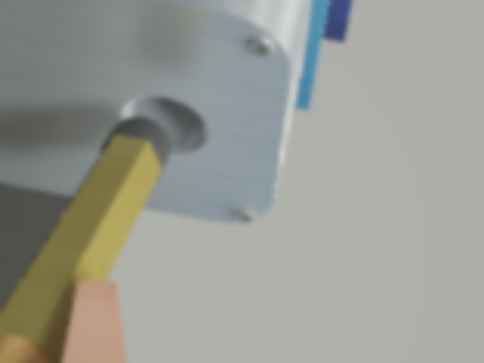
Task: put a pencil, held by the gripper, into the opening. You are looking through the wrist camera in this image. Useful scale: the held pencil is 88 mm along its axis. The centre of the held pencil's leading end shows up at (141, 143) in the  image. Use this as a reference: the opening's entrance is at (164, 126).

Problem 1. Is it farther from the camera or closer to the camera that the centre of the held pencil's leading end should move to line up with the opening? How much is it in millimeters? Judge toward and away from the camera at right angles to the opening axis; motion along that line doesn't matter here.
Farther, 5.4 mm
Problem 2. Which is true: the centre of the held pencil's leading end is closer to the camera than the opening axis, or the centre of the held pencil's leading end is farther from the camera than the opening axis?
Closer
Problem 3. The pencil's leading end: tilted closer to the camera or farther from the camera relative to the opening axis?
Farther
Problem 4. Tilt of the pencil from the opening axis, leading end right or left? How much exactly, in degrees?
Right, 5°
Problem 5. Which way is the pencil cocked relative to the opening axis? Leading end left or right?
Right
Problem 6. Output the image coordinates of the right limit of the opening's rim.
(201, 137)
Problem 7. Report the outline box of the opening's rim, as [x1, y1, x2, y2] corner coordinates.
[127, 100, 202, 150]
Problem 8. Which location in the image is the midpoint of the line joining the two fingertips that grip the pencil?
(38, 302)
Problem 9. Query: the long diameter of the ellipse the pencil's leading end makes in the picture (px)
51 px
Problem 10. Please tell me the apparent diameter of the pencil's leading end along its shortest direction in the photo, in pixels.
46 px
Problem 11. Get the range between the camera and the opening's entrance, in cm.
18.3 cm
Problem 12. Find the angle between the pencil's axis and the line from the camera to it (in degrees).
26°
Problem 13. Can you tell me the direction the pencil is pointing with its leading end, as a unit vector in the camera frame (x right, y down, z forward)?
[0.19, -0.48, 0.86]
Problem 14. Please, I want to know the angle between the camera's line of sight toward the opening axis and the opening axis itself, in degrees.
53°
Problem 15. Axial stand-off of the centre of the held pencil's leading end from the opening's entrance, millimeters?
9.0 mm
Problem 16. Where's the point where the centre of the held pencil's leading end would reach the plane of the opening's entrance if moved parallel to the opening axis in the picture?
(153, 103)
